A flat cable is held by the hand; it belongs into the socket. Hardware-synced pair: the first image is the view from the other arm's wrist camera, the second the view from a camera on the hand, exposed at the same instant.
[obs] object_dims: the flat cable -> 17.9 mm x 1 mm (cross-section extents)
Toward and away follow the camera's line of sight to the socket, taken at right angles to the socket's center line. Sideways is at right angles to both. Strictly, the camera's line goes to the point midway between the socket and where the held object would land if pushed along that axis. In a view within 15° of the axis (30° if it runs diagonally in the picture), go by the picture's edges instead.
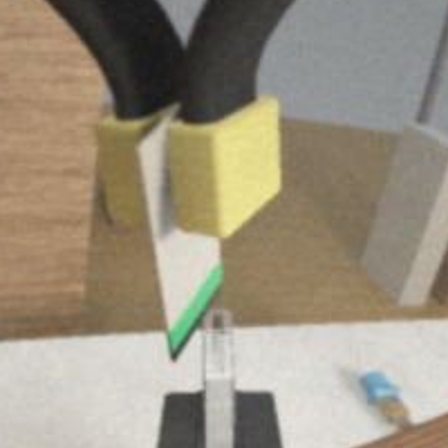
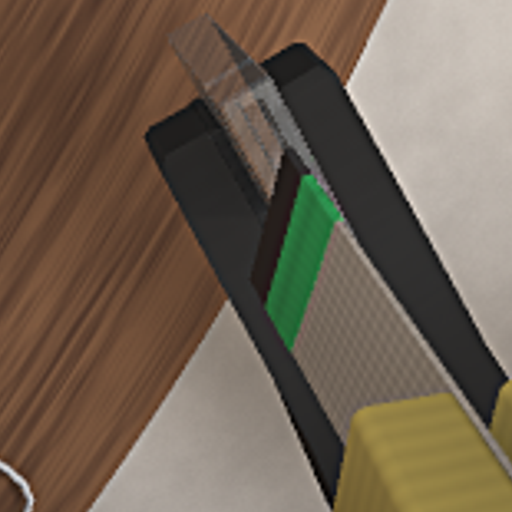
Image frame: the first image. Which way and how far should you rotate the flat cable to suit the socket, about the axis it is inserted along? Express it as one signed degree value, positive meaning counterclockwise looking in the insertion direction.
+29.0°
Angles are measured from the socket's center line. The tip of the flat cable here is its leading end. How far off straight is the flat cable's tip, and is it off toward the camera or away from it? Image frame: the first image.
21.4°, away from the camera
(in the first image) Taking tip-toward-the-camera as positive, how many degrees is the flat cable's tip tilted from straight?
-21.4 degrees
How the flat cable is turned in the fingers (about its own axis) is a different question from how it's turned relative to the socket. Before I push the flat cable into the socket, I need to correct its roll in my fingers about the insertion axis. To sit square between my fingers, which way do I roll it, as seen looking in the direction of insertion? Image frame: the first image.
Counterclockwise
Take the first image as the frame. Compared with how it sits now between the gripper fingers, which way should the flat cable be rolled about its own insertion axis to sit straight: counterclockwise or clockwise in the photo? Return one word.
counterclockwise
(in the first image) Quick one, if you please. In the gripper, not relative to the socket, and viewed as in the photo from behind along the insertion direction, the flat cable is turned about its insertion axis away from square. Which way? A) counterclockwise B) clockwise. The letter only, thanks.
B
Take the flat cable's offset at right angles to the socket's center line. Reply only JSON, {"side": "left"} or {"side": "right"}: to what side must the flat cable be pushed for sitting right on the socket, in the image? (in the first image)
{"side": "right"}
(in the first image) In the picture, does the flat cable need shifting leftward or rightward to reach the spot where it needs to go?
It needs shifting rightward.
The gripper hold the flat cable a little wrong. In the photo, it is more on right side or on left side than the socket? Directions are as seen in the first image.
Left side
